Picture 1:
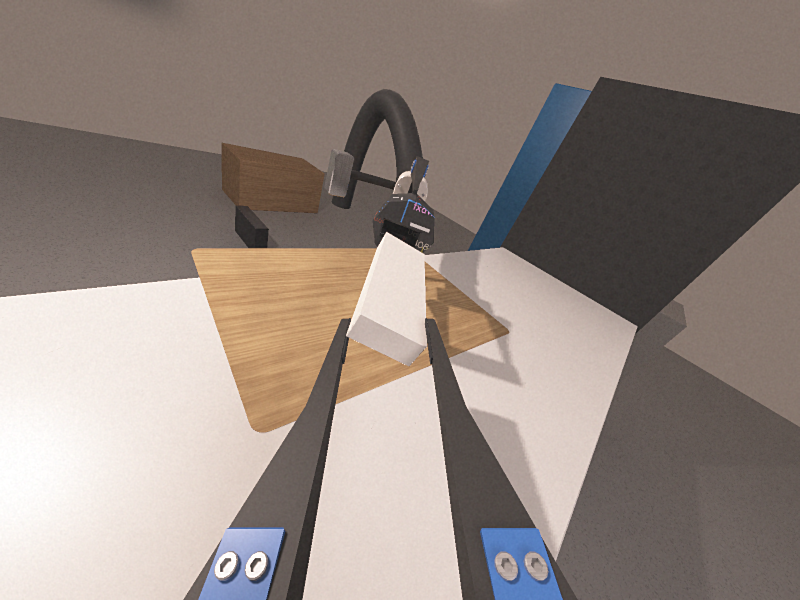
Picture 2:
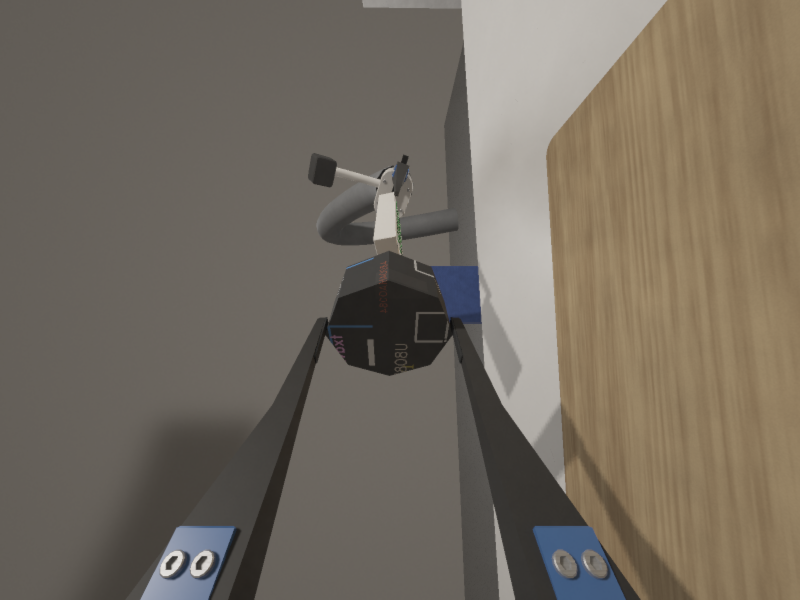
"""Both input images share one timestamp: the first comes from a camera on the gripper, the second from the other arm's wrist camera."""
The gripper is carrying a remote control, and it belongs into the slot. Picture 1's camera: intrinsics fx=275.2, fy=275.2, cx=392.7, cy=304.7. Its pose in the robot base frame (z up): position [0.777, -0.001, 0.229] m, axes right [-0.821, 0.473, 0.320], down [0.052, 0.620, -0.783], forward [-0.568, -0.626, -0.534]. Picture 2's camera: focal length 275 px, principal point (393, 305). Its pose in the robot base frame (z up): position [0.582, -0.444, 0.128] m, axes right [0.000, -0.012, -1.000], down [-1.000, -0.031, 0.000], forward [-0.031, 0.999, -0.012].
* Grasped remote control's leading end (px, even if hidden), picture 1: (400, 251)
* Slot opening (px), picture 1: (399, 234)
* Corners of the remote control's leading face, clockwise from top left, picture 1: (386, 232), (423, 254), (413, 268), (377, 248)
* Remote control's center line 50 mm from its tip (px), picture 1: (397, 273)
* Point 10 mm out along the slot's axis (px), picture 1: (398, 237)
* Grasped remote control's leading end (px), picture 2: (389, 260)
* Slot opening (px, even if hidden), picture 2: (396, 296)
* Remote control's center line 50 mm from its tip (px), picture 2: (389, 237)
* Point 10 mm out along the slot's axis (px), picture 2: (396, 288)
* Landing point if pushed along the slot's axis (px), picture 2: (388, 300)
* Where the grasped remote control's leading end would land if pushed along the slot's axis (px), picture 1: (404, 231)
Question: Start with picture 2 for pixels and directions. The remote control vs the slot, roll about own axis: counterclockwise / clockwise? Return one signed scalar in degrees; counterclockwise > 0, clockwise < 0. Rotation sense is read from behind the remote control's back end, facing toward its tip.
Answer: -10.9
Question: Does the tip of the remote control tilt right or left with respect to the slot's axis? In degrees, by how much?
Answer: Right, 0.3 deg
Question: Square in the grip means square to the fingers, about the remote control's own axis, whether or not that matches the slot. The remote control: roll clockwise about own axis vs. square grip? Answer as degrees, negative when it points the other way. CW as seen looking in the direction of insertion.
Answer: +29.7
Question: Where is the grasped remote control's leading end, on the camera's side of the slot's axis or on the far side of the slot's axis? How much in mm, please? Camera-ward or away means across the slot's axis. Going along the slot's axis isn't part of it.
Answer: Far side, 3.8 mm
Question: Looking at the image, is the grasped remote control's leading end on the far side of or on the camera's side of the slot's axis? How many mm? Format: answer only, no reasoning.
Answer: Far side, 3.8 mm
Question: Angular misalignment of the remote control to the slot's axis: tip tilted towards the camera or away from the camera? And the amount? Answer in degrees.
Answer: Towards, 0.3 deg
